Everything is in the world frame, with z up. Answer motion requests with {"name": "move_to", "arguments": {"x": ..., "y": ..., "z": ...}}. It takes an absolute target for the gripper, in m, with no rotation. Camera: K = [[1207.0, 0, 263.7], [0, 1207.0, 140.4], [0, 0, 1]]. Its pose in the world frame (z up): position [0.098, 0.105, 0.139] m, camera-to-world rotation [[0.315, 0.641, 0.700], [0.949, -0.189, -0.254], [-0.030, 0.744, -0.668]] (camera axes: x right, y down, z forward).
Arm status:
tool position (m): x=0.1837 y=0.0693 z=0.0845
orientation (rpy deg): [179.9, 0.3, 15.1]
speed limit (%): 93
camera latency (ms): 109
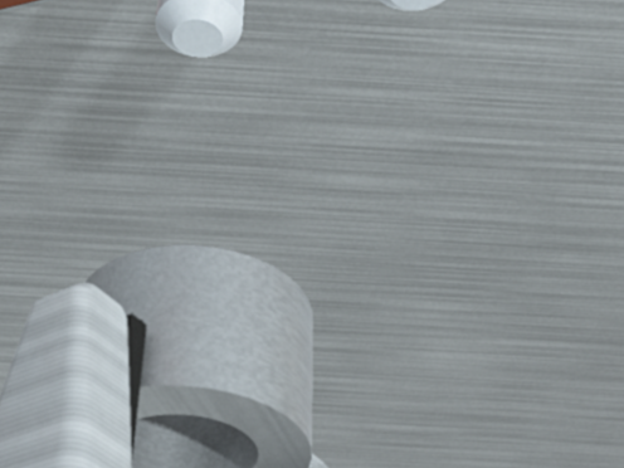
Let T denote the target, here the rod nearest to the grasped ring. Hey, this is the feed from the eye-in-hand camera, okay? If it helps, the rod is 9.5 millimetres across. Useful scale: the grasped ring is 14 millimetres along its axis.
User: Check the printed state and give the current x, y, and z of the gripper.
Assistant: x=0.1837 y=0.0693 z=0.0845

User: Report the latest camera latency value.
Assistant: 109 ms

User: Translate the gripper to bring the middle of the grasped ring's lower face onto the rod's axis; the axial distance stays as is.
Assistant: {"name": "move_to", "arguments": {"x": 0.1795, "y": 0.0688, "z": 0.0845}}
